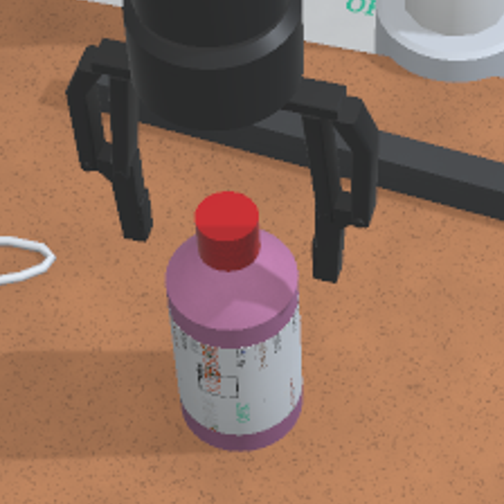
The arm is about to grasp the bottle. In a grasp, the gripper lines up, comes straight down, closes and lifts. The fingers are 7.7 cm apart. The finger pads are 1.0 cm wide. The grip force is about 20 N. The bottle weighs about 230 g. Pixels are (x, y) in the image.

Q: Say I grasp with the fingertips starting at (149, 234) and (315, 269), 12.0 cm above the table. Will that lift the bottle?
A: Yes.
